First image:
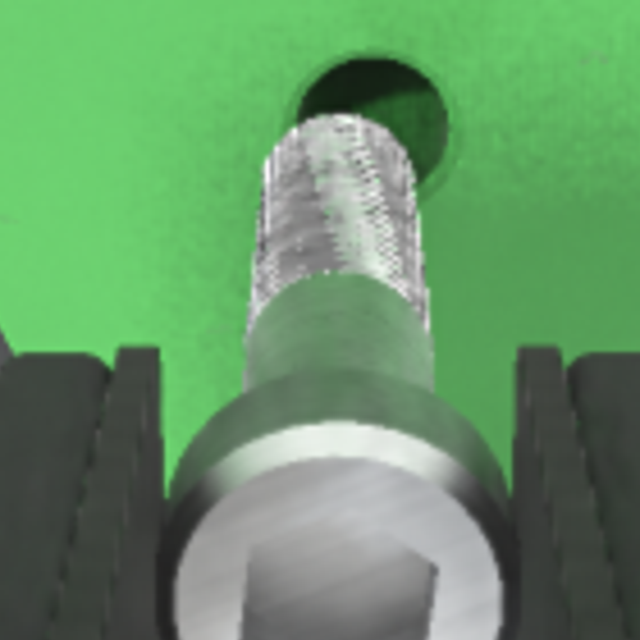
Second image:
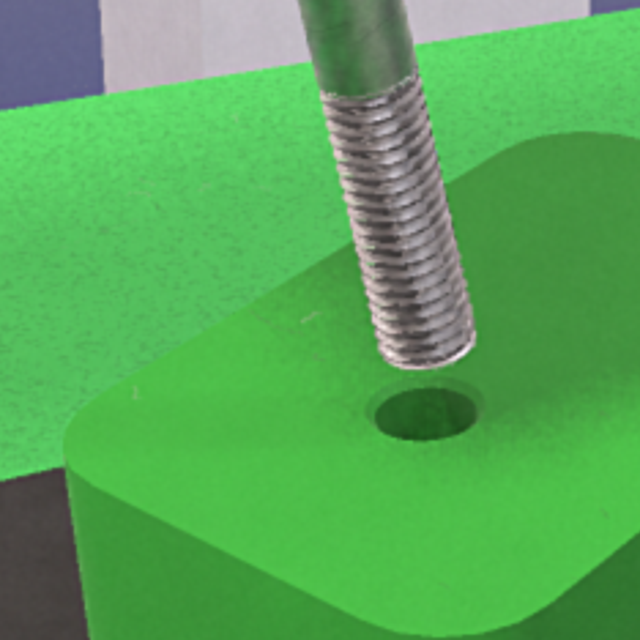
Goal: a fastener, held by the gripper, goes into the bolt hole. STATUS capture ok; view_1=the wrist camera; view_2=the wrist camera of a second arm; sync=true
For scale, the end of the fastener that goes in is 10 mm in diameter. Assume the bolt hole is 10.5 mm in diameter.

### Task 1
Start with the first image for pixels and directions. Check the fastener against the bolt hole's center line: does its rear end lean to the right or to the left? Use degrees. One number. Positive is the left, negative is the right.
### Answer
0

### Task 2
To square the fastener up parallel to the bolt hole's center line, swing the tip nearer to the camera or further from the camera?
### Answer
Nearer

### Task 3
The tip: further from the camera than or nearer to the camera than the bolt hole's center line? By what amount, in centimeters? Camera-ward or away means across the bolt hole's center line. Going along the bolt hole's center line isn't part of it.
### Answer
0.02 cm nearer
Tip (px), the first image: (338, 185)
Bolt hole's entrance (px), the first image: (372, 134)
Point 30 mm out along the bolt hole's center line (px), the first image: (385, 344)
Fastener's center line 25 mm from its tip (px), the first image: (338, 318)
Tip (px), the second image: (428, 344)
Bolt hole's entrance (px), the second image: (425, 407)
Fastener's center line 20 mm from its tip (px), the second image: (390, 174)
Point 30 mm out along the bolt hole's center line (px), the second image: (402, 141)
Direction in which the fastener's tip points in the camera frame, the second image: [0.22, 0.89, 0.40]
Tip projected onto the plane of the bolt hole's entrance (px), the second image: (435, 419)
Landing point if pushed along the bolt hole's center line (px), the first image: (336, 133)
